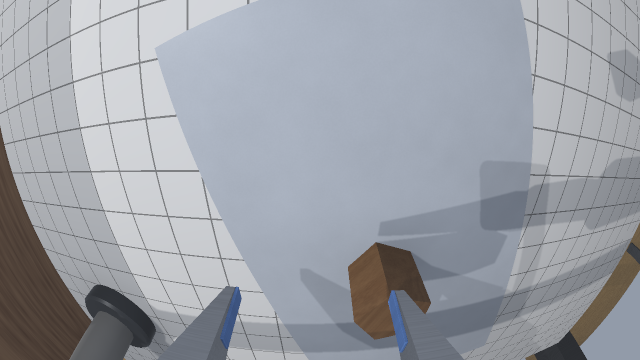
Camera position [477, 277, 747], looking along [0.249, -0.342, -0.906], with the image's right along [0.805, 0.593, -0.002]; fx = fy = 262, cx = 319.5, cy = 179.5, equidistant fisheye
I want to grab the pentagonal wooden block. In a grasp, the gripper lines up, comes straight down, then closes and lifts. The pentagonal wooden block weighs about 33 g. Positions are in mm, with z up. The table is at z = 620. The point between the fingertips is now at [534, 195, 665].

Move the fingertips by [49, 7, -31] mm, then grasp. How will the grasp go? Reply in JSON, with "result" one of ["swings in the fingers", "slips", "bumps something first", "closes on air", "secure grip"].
{"result": "secure grip"}

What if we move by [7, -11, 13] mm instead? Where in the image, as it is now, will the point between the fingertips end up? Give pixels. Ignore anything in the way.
[313, 334]

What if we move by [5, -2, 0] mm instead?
[321, 303]

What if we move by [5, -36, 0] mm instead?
[284, 330]
